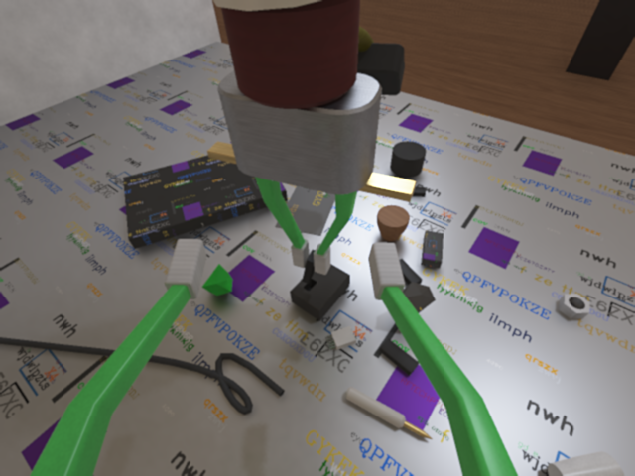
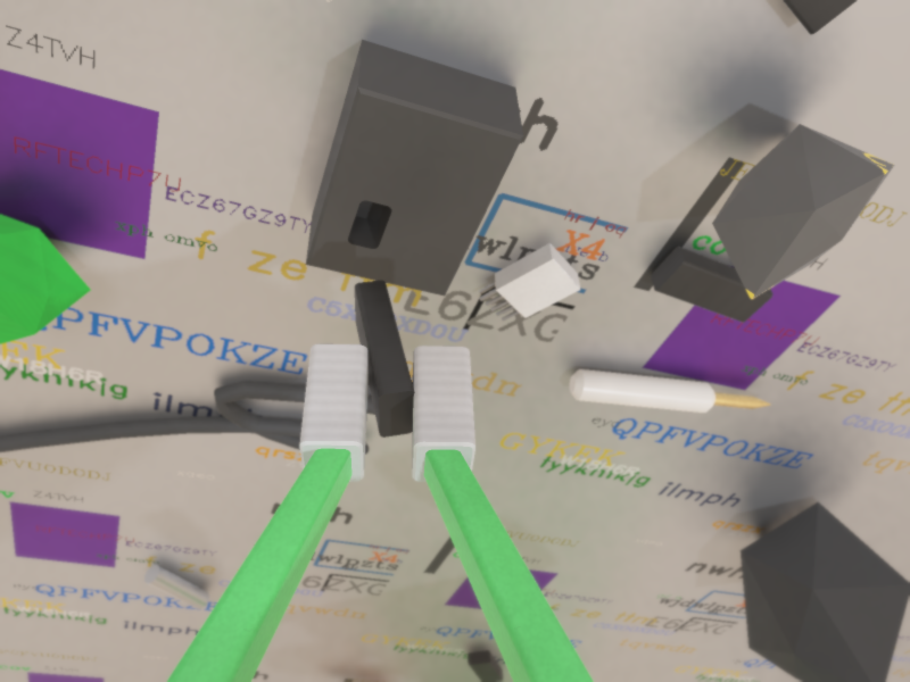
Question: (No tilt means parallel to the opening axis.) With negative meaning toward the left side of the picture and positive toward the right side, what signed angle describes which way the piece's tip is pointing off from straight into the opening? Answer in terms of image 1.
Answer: -11°
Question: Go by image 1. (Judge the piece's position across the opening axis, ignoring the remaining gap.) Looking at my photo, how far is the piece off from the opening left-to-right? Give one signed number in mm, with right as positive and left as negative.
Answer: -1.6 mm
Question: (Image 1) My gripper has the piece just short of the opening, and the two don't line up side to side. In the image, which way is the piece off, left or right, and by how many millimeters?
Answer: Left, 1.6 mm
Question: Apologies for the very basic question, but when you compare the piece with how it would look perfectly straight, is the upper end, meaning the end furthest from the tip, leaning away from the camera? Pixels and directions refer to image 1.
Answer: No
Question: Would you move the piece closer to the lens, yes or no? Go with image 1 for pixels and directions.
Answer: No
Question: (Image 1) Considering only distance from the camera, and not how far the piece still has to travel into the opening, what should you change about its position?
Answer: Move it farther from the camera
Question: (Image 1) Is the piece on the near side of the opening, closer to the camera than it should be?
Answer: Yes
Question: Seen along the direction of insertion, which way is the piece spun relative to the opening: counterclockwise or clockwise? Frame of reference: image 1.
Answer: It's spun counterclockwise.
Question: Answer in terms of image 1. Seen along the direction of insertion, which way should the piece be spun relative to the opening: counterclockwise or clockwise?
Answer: It should be spun clockwise.
